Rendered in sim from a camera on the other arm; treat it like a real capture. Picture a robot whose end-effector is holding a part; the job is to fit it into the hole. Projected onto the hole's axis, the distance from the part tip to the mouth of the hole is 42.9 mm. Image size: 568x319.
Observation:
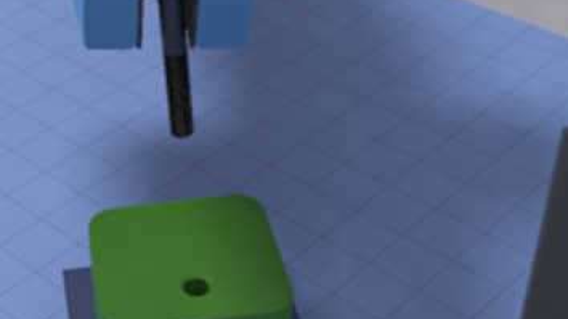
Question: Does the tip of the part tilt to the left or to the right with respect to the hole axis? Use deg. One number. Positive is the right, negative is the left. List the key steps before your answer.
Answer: Tip at (182, 131)
20 mm back along its center line: (174, 44)
If it were straight, that would be at (182, 43)
The difference has a component of 7.5 px to the left
At about 5.3 px/mm, that's 7.5 / 5.3 = 1.4 mm
Its tail end leans asin(1.4 / 20) = 4° that way, so its tip points to the right
=> 4
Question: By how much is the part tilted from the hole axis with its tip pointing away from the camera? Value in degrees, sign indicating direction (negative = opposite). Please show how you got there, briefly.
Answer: If it were straight, the part would be seen about 55° from end-on
It's seen about 55° from end-on
Its tail end leans 55 - 55 = 0°
=> 0
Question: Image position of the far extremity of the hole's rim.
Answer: (196, 276)
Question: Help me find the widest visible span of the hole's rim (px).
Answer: 27
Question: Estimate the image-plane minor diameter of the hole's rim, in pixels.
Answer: 18
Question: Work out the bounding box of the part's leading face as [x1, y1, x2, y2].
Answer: [170, 125, 194, 139]
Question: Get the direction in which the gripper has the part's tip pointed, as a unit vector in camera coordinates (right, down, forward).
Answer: [0.11, 0.70, 0.71]
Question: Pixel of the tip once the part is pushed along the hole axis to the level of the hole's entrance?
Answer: (182, 286)
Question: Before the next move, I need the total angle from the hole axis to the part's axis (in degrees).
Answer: 4
